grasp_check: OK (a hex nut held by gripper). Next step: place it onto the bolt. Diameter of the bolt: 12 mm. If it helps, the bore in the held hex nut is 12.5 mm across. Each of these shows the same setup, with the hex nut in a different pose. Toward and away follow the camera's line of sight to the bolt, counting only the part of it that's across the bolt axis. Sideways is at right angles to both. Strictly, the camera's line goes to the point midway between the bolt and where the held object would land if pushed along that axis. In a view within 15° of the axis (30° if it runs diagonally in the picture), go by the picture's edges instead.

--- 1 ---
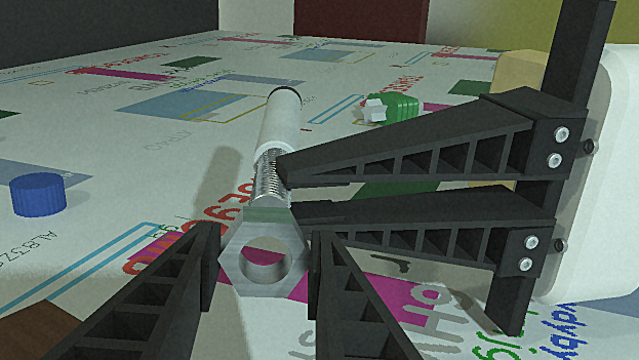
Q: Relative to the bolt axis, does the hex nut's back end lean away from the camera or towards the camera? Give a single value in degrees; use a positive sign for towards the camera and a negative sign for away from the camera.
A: +4
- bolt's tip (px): (268,213)

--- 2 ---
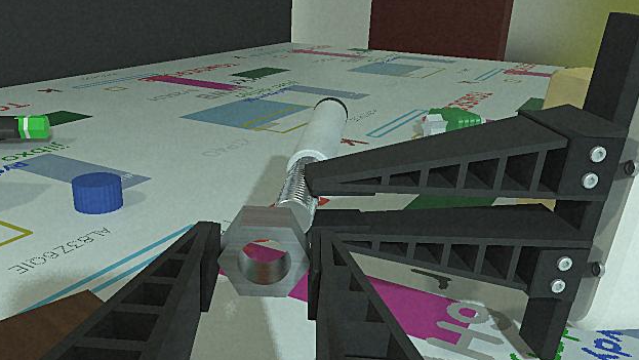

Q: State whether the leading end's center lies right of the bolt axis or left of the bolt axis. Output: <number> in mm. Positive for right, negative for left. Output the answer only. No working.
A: -4

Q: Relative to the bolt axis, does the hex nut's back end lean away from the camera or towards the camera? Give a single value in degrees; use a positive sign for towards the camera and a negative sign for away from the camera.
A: 0
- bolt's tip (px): (291,219)

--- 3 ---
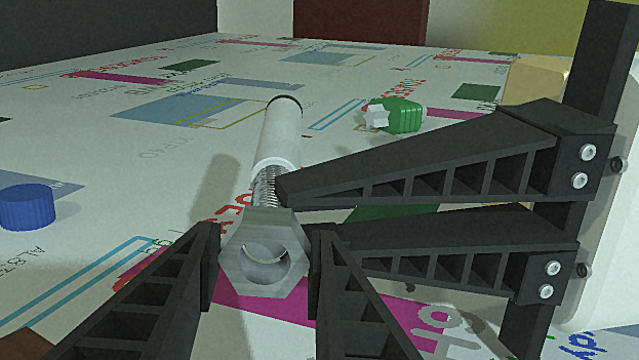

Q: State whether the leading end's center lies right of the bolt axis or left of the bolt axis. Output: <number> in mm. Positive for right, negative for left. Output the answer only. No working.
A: 0

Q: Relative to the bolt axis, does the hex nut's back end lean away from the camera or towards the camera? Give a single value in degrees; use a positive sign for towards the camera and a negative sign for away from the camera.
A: 0
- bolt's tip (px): (266,241)
